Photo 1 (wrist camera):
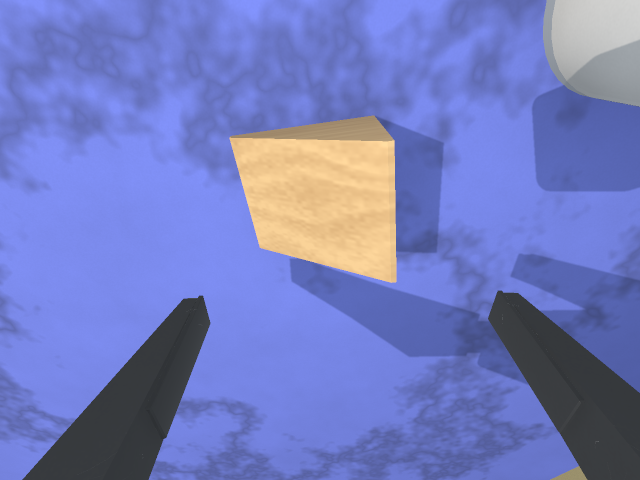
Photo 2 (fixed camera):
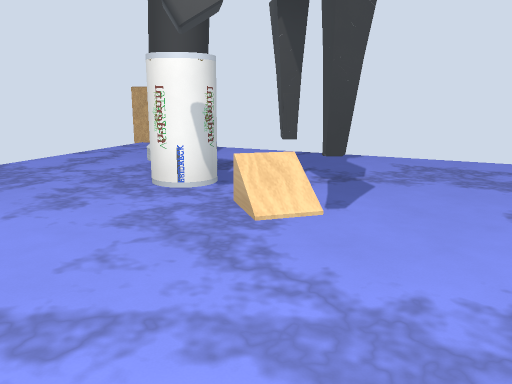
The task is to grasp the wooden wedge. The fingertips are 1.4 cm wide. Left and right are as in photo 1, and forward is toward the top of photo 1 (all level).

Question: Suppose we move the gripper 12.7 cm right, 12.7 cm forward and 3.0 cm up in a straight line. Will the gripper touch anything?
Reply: Yes
